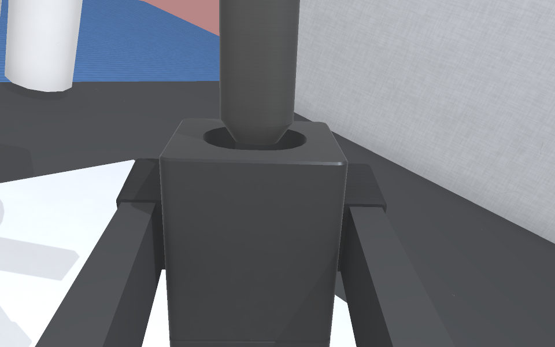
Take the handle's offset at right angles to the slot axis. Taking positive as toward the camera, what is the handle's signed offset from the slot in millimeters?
+2.6 mm
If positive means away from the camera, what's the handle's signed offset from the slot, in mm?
-2.6 mm
